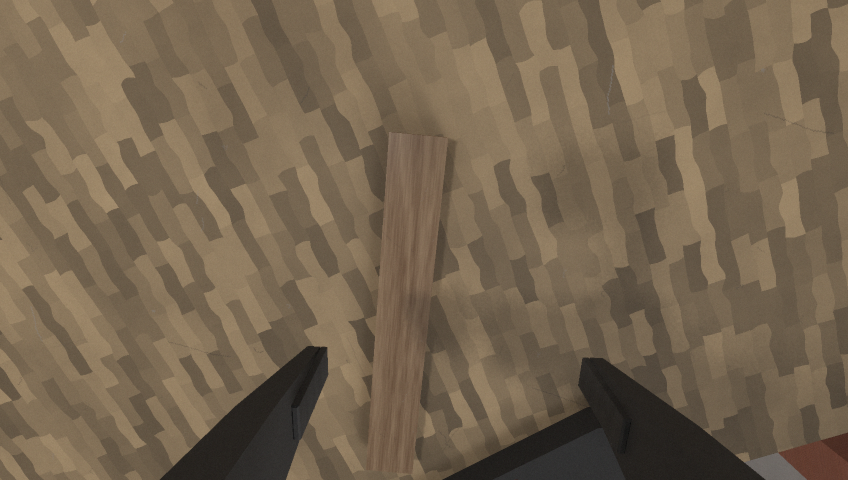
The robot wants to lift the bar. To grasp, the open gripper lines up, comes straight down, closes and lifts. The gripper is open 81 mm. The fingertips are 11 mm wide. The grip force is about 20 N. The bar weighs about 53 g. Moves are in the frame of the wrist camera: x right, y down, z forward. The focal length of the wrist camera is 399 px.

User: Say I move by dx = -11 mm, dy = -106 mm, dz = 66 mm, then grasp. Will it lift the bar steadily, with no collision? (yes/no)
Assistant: no

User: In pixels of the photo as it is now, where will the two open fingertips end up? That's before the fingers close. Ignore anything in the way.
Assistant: (337, 102) and (503, 108)

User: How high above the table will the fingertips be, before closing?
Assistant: 6 mm

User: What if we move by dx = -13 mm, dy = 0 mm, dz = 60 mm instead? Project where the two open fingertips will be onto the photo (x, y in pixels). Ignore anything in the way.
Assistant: (332, 322) and (503, 329)

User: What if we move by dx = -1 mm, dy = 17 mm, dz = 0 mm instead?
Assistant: (324, 411) and (576, 422)

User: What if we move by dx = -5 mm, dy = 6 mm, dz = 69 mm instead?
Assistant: (352, 330) and (515, 337)

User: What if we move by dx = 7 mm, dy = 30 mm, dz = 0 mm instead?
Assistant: (349, 453) and (600, 464)
